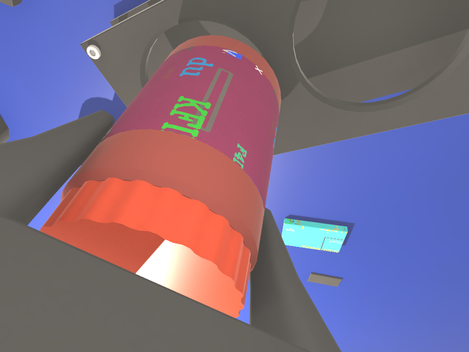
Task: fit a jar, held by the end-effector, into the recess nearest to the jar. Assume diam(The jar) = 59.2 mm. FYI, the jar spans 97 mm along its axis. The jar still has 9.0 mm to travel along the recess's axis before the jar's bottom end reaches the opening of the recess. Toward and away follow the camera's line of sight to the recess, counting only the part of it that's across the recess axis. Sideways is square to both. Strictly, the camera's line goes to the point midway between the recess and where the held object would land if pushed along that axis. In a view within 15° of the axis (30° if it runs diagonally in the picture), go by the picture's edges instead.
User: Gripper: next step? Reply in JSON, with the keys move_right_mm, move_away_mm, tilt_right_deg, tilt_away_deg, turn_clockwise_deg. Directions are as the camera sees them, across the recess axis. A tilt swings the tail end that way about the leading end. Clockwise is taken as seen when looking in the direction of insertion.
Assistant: {"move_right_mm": -6.4, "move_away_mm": 7.0, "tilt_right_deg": 0, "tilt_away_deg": 0, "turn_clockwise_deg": 0}
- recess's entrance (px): (207, 92)
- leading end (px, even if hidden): (220, 96)
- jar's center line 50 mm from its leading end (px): (190, 166)
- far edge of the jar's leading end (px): (201, 135)
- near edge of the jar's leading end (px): (243, 46)
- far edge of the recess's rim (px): (188, 137)
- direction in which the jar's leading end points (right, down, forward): [0.19, -0.70, 0.69]
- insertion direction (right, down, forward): [0.19, -0.70, 0.68]
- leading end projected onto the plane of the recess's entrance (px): (223, 87)
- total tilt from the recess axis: 0 deg
